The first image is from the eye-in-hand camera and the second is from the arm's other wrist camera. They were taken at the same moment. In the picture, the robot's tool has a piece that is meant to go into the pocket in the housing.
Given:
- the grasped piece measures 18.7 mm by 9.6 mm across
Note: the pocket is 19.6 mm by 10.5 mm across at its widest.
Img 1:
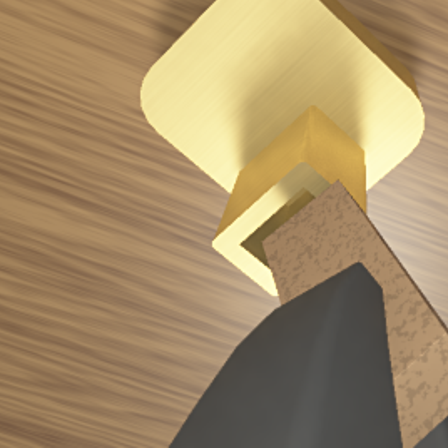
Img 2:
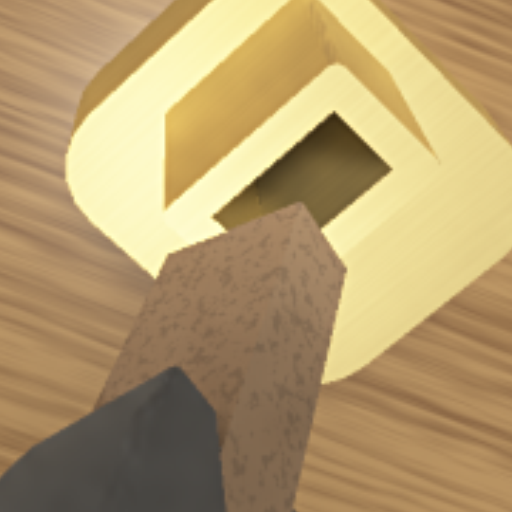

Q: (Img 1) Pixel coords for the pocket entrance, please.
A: (289, 231)
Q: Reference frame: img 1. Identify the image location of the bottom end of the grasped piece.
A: (314, 226)
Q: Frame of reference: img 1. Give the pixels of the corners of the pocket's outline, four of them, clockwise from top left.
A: (238, 244), (303, 186), (340, 218), (275, 274)
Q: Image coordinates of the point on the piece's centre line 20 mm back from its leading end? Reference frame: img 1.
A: (342, 281)
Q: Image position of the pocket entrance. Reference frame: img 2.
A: (301, 193)
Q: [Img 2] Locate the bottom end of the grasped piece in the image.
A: (254, 260)
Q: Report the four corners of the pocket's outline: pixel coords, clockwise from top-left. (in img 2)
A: (210, 216), (334, 110), (393, 169), (270, 271)
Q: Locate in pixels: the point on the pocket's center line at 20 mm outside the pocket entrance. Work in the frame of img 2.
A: (326, 290)
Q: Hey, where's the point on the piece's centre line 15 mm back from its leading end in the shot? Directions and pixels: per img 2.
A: (221, 354)
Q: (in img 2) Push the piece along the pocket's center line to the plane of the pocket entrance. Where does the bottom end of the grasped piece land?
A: (250, 233)
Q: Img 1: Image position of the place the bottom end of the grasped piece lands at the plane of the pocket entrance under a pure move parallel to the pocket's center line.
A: (316, 209)
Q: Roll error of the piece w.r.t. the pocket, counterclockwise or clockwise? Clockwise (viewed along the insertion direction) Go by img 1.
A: Clockwise
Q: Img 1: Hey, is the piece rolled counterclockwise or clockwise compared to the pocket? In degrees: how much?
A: 10.2 deg clockwise
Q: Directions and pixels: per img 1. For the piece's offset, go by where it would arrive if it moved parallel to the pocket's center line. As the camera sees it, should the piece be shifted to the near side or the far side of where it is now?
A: the far side
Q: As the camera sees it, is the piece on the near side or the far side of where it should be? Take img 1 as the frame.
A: the near side
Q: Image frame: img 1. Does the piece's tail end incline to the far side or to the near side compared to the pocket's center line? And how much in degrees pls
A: 10.1 deg to the near side
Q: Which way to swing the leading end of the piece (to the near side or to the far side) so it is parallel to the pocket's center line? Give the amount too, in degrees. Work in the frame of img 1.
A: 10.1 deg to the near side
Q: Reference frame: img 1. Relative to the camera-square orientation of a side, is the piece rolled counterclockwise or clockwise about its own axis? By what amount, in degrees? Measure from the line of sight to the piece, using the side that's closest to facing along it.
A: 11.7 deg counterclockwise
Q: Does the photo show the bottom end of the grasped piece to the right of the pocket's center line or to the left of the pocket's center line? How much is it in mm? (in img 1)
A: 4.9 mm right
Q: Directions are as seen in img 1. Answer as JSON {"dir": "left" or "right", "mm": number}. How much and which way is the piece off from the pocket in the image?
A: {"dir": "right", "mm": 4.9}
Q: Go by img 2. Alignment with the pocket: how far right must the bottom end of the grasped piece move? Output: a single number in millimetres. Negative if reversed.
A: 6.8
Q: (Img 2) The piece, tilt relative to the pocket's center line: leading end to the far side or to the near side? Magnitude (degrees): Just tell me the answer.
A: 3.8 deg to the near side
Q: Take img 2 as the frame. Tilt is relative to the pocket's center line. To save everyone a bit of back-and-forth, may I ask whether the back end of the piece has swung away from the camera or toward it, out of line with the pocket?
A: Away
